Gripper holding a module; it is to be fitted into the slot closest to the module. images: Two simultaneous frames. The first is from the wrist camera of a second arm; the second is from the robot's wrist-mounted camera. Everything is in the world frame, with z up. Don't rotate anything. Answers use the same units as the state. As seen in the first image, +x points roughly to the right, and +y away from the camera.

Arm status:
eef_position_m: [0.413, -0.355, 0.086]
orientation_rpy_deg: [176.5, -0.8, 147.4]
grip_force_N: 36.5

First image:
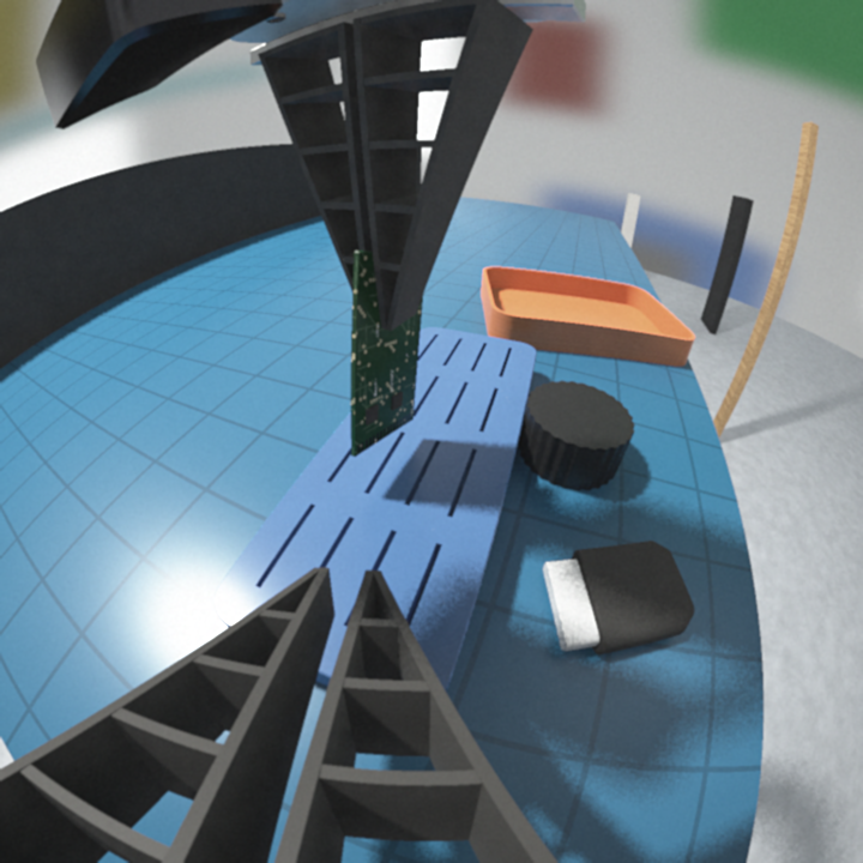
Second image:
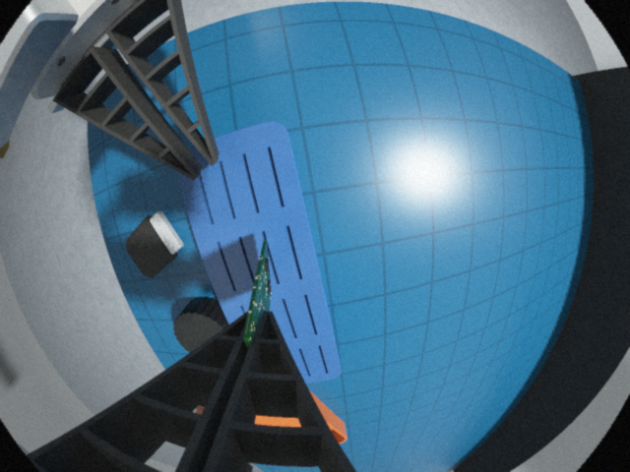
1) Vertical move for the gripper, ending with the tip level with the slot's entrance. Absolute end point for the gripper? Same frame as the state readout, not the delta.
[0.413, -0.355, 0.074]
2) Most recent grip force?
36.5 N
